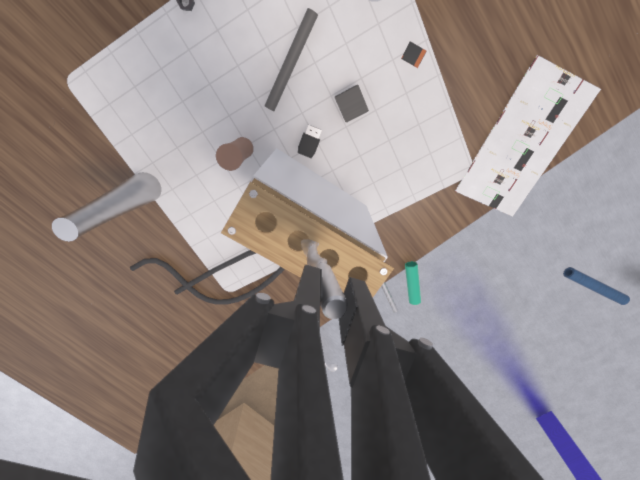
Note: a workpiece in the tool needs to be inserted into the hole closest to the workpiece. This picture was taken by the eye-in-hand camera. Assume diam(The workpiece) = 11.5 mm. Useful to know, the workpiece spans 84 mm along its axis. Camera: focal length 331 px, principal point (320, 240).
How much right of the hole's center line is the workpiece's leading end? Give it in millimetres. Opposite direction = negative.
7.3

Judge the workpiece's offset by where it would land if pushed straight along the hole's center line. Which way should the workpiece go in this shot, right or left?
It should go left.

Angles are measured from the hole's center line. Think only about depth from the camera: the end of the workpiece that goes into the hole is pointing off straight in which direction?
Toward the camera

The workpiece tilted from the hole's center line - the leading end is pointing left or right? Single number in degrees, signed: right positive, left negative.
-5

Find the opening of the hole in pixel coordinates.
(298, 241)

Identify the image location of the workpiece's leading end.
(309, 243)

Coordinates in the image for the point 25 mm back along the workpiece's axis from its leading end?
(315, 257)

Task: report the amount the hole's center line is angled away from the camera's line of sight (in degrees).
17

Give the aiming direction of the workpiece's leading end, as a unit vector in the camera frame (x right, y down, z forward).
[-0.17, -0.32, 0.93]

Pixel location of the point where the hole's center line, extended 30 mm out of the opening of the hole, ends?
(298, 256)

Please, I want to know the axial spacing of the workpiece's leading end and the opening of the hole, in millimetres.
0.7

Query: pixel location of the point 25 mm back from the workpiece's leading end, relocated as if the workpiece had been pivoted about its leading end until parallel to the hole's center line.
(311, 255)

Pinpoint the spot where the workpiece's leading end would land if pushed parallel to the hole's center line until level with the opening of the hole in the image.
(309, 243)
